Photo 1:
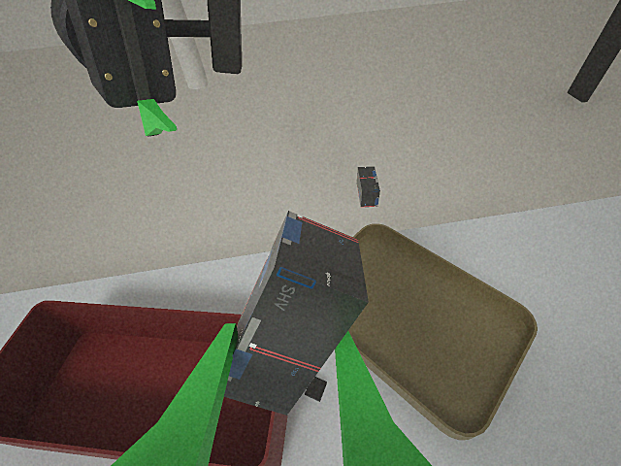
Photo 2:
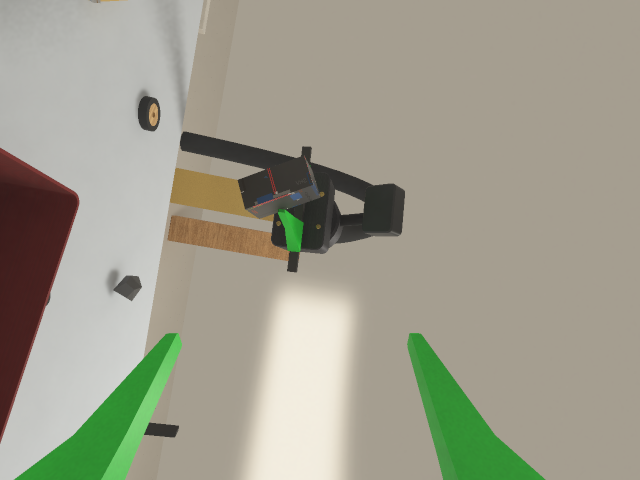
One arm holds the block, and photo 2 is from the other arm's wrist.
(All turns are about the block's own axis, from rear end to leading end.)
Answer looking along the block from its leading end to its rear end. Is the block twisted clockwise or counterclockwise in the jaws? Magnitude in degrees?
counterclockwise, 24 degrees

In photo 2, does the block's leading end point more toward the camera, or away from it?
toward

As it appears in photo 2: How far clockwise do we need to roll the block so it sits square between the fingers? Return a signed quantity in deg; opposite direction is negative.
24

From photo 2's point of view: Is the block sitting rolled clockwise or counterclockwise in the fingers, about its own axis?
counterclockwise
